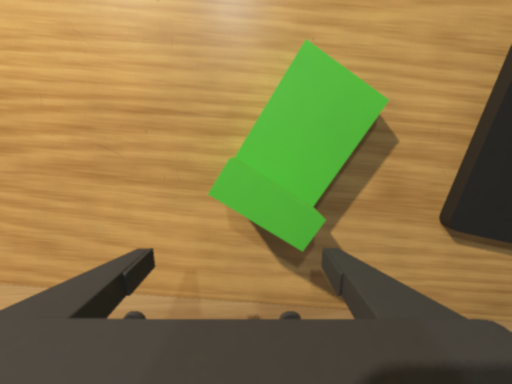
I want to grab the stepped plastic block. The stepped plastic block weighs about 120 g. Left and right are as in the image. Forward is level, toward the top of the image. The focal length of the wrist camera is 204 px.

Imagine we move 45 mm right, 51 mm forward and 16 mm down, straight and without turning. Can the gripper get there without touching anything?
No.

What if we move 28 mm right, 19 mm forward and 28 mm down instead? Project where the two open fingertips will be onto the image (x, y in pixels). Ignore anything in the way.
(219, 206) and (355, 205)

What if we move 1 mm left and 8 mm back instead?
(154, 270) and (318, 270)
